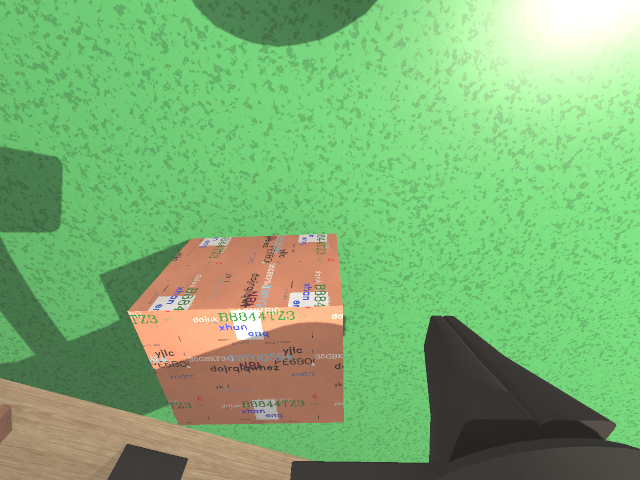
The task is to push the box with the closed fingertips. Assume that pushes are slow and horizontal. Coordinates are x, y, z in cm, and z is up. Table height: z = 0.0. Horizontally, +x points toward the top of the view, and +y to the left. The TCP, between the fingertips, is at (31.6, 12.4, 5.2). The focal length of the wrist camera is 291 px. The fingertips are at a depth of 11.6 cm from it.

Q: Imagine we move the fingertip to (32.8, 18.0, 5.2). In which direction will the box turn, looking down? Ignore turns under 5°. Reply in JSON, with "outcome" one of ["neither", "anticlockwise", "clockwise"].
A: {"outcome": "anticlockwise"}
